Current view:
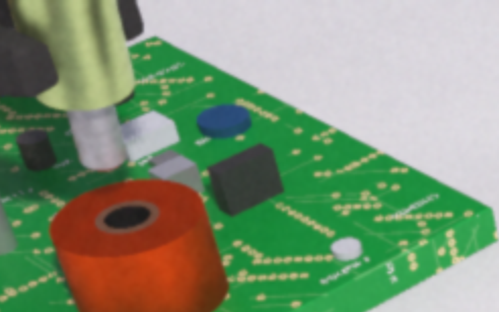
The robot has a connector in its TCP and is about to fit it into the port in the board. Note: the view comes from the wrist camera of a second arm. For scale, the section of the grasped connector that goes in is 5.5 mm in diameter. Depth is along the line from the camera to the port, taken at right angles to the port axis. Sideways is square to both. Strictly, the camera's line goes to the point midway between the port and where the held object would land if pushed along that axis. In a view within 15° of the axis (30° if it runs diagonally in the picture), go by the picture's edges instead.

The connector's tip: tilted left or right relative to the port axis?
Left
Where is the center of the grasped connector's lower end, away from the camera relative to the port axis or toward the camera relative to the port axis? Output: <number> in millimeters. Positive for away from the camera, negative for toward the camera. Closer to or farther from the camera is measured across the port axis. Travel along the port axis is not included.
0
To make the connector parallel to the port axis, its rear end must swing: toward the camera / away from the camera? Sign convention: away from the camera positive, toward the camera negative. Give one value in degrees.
6
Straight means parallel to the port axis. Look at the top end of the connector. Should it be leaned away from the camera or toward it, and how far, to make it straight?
Away from the camera, 6 degrees
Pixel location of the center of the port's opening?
(127, 217)
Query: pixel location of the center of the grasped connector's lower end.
(104, 162)
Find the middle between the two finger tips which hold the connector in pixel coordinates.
(88, 41)
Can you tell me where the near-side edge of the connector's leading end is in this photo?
(107, 170)
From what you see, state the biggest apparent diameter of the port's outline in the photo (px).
48 px
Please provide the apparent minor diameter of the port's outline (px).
22 px
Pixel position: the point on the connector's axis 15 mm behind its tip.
(76, 54)
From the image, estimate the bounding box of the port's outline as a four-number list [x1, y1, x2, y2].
[103, 205, 150, 229]
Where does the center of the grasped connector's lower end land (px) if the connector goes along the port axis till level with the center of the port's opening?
(123, 216)
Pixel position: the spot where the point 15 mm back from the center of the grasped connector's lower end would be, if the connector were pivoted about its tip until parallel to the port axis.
(65, 50)
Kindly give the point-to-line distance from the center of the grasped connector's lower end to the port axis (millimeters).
1 mm
